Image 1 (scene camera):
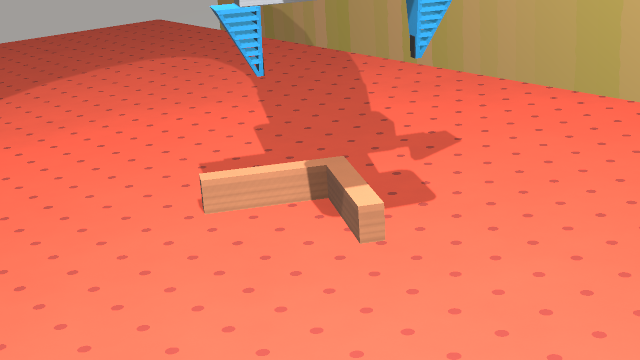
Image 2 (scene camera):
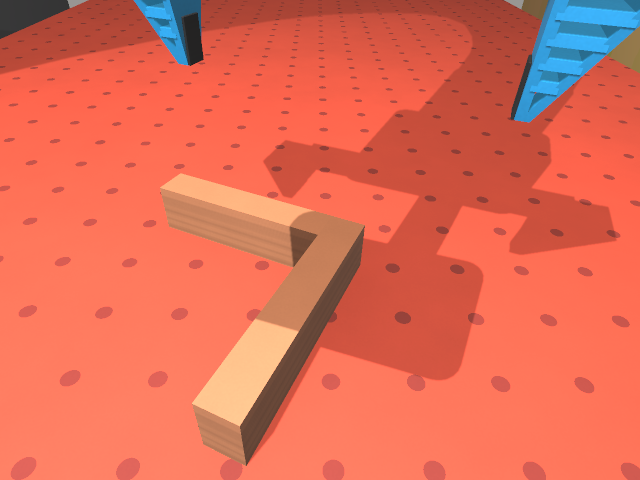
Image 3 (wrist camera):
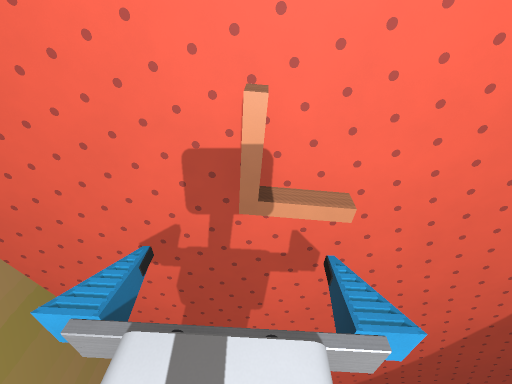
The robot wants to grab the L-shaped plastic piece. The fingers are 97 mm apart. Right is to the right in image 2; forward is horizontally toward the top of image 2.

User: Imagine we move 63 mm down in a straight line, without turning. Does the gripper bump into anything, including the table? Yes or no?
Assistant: No
